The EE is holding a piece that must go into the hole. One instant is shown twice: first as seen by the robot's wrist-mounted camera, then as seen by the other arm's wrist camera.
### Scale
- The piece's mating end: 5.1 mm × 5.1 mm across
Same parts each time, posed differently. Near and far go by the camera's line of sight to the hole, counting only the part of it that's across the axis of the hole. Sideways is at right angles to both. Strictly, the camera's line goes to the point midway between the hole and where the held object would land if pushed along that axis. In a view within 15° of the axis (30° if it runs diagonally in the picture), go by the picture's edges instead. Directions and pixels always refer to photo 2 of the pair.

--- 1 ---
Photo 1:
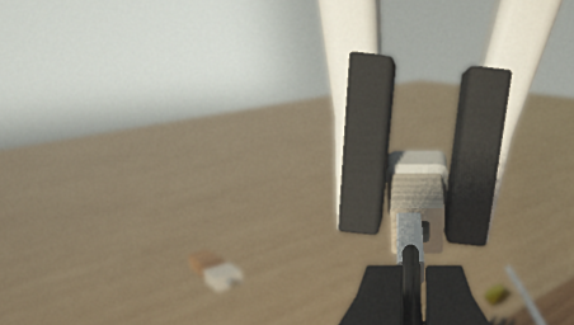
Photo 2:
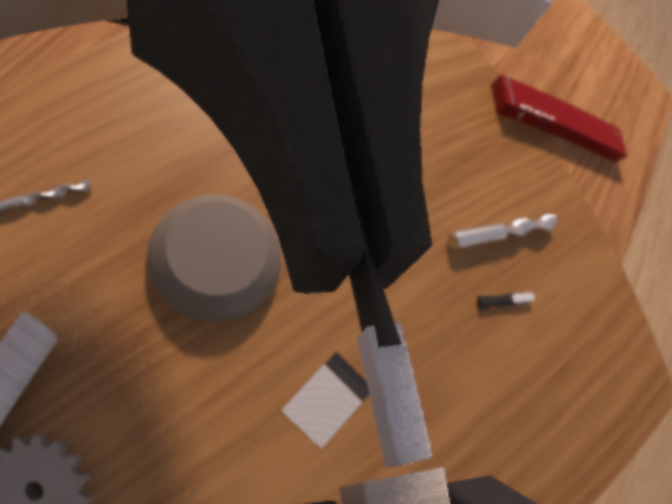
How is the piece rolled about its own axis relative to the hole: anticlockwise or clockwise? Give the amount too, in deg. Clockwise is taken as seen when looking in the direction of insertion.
0°
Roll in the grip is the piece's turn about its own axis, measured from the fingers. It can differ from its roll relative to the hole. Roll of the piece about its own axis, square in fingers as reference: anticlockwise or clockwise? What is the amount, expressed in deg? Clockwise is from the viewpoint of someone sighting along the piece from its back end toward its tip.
0°
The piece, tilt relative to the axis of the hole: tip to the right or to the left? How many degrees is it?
1° right
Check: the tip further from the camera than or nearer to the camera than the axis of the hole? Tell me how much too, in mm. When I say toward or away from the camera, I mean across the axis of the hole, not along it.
2 mm nearer
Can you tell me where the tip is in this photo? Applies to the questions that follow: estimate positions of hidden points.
[408, 463]
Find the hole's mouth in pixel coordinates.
[389, 478]
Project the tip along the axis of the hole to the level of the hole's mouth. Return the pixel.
[410, 473]

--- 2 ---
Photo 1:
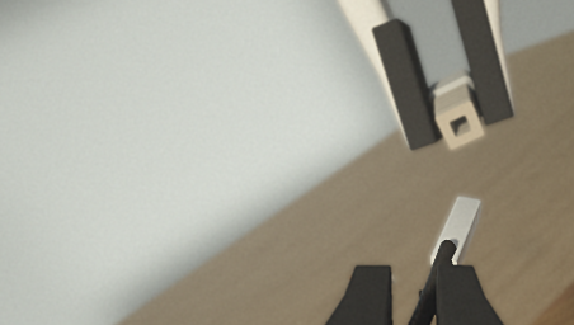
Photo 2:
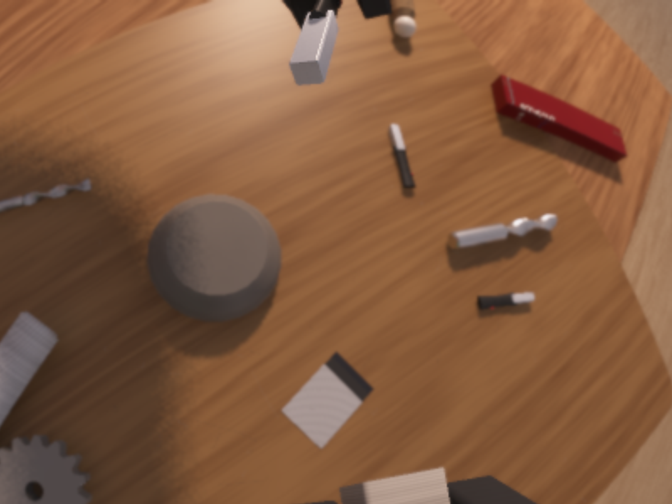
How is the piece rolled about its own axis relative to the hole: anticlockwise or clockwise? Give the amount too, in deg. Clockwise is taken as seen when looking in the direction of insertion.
26° clockwise
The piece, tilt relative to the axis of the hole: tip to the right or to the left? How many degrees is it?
19° left
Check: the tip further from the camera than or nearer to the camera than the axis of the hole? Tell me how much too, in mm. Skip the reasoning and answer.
9 mm nearer
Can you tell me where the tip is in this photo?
[306, 73]
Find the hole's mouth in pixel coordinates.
[389, 478]
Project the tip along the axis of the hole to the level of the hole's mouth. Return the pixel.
[404, 474]

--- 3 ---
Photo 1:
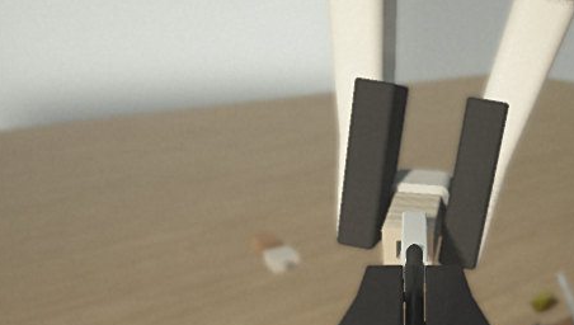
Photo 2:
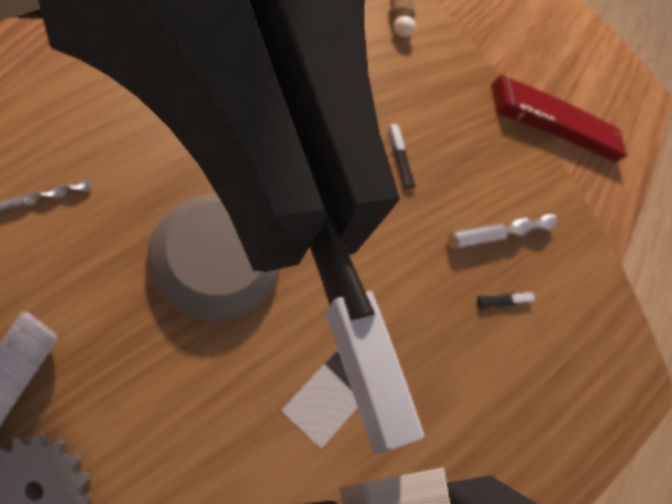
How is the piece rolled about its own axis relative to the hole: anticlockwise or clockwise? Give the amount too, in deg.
0°
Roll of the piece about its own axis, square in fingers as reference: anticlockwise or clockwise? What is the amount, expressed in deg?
0°
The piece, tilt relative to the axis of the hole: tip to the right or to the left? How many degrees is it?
8° right
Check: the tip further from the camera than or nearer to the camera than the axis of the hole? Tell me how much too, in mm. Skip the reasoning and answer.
10 mm nearer
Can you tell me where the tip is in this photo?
[398, 447]
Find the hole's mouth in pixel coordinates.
[389, 478]
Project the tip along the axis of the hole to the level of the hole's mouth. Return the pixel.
[403, 474]

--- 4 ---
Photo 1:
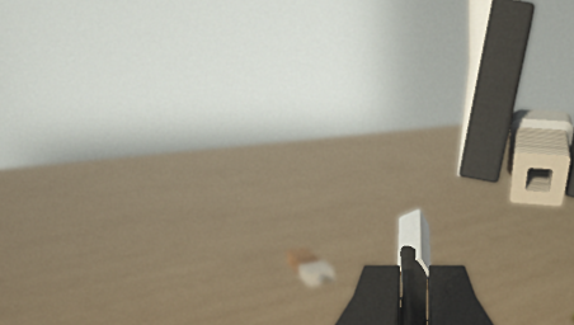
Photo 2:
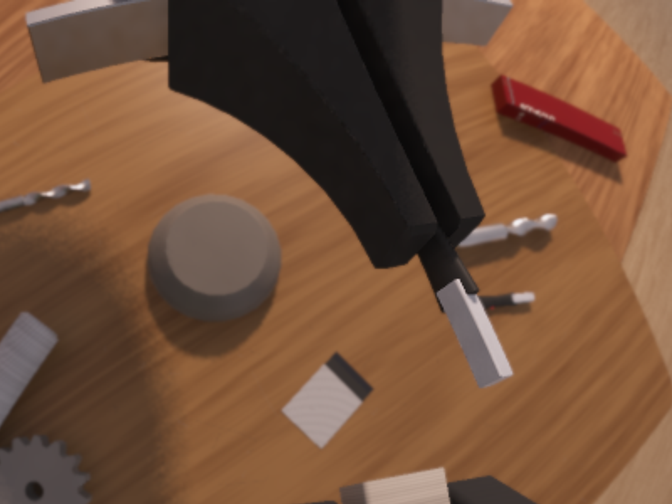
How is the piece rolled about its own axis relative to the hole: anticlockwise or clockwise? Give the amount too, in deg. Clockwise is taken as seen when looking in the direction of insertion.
26° anticlockwise
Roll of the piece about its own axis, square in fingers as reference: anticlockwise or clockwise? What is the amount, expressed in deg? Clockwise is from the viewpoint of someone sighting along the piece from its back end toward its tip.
26° anticlockwise
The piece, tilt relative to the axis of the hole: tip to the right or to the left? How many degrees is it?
10° right
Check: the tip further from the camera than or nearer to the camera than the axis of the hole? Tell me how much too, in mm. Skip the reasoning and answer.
18 mm further
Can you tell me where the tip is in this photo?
[496, 381]
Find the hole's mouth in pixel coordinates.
[389, 478]
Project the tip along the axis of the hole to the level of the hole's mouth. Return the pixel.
[512, 453]
